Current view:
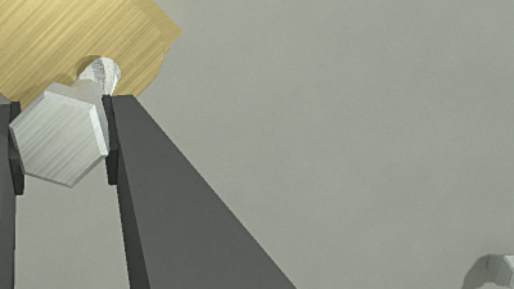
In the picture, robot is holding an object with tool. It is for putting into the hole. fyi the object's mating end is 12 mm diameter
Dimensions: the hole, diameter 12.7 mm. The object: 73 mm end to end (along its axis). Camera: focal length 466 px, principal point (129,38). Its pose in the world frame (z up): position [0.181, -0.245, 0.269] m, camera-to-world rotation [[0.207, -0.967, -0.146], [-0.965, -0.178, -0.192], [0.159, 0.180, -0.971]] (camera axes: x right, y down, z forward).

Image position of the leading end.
(103,73)
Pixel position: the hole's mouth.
(93,75)
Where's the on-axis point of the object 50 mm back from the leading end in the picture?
(77,110)
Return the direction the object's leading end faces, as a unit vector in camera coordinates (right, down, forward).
[0.08, -0.12, 0.99]
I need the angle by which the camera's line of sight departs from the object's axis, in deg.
13°
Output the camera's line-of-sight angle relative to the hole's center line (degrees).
16°
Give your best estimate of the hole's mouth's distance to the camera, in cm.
18.2 cm
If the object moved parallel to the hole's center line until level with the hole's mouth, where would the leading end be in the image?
(100,64)
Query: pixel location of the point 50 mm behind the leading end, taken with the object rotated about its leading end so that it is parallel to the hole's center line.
(124,122)
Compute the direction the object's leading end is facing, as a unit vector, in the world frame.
[-0.01, -0.24, -0.97]
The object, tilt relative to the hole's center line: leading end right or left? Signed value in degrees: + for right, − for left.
+12
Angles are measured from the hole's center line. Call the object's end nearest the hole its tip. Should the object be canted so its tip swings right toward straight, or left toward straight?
Left
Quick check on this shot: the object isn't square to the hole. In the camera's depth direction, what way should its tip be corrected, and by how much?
Toward the camera, 8°
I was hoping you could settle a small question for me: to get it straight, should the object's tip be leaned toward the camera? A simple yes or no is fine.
Yes
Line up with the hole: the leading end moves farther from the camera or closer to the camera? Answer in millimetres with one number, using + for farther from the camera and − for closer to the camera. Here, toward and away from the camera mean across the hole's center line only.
+3.1
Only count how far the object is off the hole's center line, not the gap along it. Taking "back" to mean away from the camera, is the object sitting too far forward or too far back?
too far forward
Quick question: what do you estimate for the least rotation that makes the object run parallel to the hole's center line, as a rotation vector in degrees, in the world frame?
[14, -1, 0]
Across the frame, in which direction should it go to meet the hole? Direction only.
left
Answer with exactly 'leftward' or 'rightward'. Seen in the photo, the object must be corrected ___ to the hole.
leftward
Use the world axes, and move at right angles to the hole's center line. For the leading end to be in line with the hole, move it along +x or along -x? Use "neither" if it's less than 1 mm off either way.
-x
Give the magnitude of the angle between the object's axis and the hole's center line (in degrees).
14°
